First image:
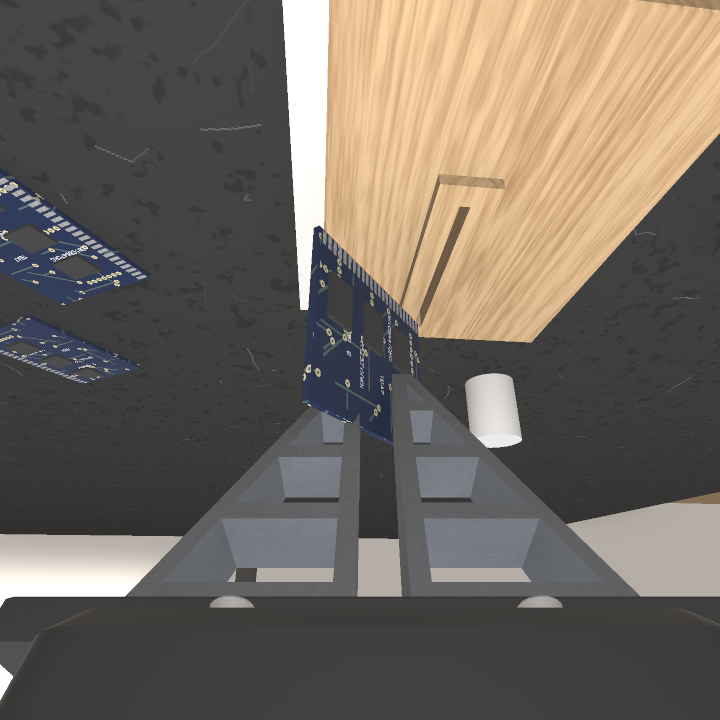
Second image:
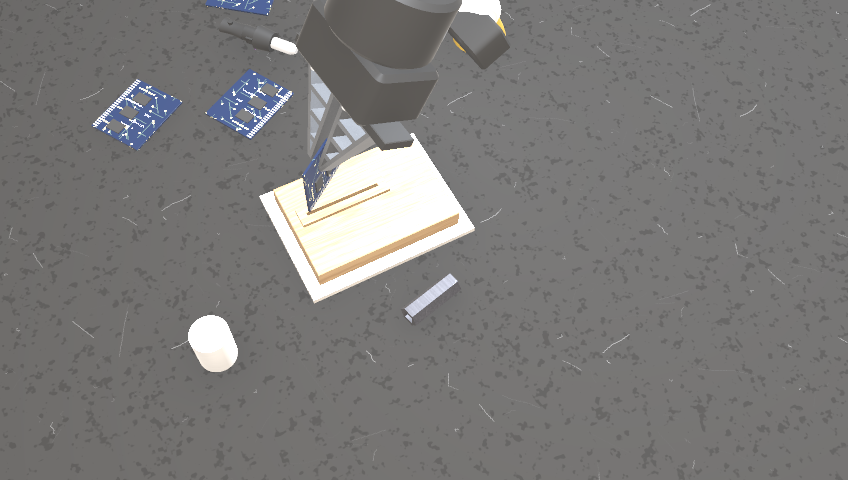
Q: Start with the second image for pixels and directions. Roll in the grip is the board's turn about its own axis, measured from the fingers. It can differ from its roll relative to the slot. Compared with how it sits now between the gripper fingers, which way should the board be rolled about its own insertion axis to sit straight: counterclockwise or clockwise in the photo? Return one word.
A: clockwise
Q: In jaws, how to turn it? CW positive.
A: +31°
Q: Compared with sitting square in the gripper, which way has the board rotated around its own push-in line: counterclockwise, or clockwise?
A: It has rotated counterclockwise, by 31 degrees.
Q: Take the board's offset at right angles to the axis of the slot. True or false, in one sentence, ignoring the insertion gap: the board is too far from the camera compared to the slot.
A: True, it is too far from the camera.
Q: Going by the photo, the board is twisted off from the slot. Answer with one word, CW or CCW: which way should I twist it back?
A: CW
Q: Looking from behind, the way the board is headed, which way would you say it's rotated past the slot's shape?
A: Counterclockwise.
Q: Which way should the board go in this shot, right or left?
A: It should go right.
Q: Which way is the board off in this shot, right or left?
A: It's off to the left.
